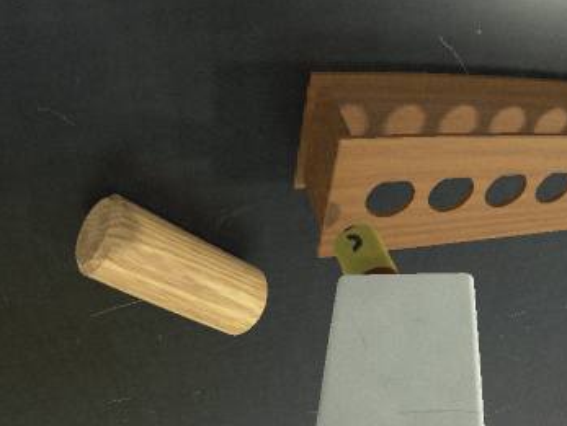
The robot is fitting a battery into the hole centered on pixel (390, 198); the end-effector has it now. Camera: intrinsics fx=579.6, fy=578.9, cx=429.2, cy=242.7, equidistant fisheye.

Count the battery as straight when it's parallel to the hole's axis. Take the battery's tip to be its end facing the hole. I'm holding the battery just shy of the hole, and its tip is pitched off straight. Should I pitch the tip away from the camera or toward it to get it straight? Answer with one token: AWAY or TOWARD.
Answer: TOWARD
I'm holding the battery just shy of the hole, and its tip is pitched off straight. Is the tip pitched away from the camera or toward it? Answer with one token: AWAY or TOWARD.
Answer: AWAY
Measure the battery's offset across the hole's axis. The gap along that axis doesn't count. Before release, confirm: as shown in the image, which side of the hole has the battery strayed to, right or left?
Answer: Left
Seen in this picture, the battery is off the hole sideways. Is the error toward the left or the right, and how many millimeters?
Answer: Toward the left, 11 mm
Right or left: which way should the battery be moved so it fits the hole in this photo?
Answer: right
